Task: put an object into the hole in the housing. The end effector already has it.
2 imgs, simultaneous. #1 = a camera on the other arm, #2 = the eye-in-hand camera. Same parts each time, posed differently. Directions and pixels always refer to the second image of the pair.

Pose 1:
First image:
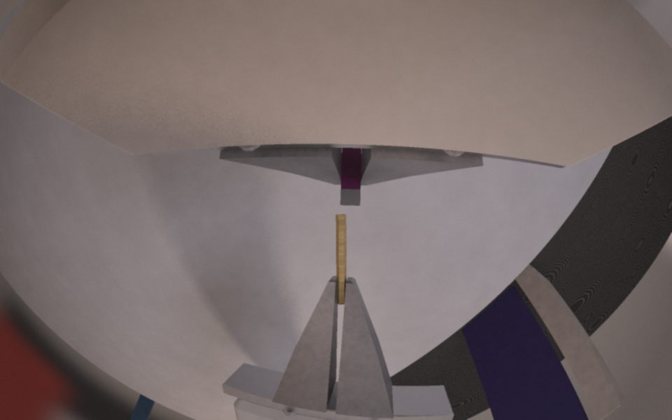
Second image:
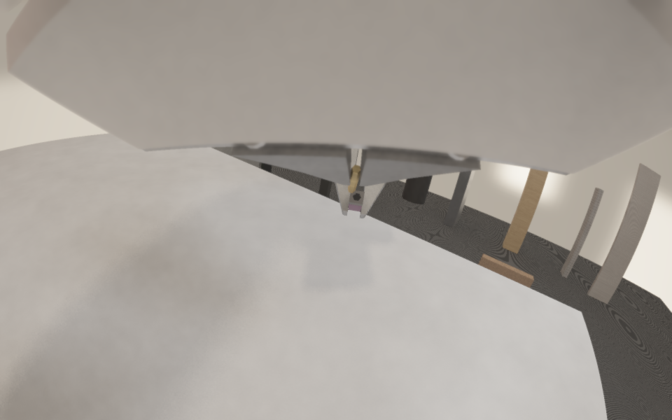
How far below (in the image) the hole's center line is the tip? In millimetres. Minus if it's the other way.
-2.7
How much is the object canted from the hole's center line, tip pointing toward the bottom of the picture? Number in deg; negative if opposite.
0
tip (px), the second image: (351, 189)
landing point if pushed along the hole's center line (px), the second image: (351, 191)

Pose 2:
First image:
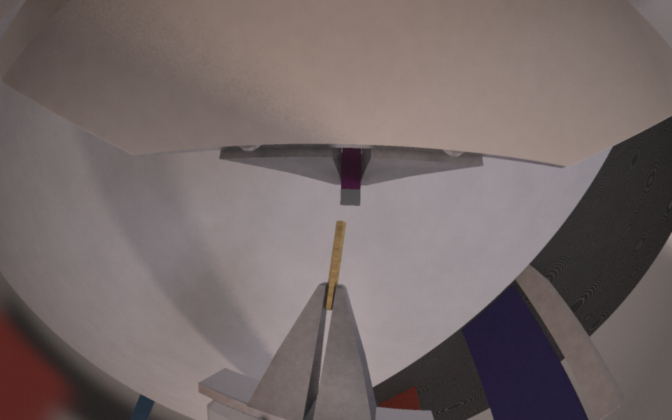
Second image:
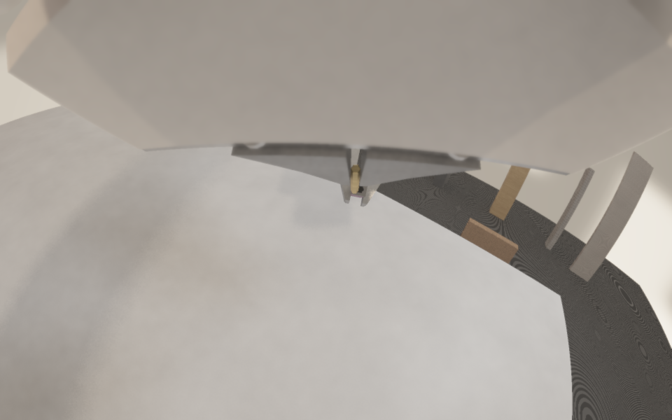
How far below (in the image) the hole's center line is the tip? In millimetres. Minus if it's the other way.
+0.9
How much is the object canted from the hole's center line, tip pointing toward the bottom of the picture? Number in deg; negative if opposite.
+11
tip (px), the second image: (354, 190)
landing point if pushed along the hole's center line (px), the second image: (353, 190)
